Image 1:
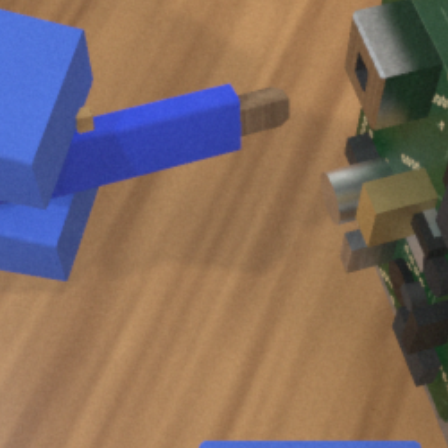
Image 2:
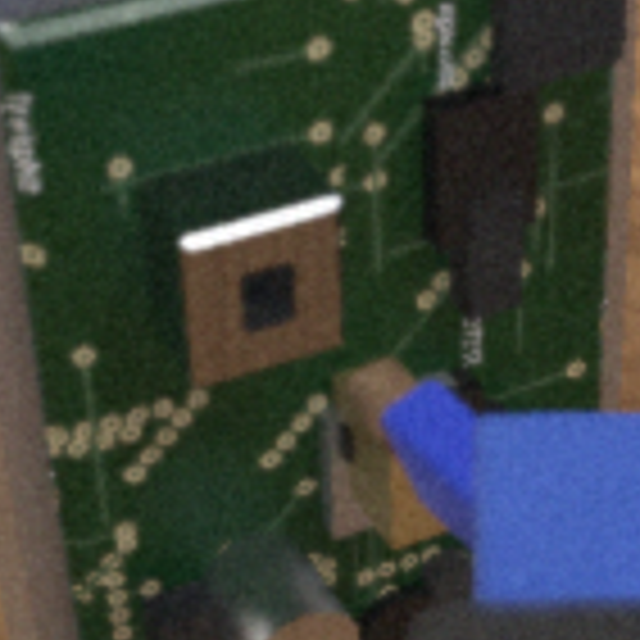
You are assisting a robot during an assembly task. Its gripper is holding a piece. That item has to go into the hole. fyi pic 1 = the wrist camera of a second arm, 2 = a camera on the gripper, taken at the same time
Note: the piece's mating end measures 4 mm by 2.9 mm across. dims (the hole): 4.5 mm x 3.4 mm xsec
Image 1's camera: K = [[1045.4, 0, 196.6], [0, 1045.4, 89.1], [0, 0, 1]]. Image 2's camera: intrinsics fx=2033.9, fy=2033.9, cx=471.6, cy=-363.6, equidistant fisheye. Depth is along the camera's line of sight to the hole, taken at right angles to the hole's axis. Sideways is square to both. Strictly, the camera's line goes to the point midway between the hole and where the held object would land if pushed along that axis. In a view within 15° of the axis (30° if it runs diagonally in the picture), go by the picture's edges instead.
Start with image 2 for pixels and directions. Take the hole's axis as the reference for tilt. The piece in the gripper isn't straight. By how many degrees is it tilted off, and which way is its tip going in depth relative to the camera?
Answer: 2°, tip away from the camera
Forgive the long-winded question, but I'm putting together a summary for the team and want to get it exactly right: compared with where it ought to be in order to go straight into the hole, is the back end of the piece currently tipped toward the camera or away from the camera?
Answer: Toward
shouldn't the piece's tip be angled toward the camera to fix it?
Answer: yes
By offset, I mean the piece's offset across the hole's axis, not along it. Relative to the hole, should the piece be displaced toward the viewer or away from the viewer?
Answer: Toward the viewer
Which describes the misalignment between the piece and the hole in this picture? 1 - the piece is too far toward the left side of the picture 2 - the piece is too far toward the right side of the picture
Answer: 2
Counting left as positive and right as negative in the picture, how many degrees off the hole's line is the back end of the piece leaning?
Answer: -5°
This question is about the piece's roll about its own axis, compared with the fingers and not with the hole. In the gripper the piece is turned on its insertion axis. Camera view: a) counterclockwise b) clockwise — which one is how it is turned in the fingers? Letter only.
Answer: a
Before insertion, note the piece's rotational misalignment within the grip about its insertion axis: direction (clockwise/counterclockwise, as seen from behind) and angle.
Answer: Counterclockwise, 18°
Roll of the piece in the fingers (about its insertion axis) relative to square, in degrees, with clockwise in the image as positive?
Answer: -18°
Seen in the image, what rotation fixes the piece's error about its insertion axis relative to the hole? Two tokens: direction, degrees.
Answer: clockwise 18
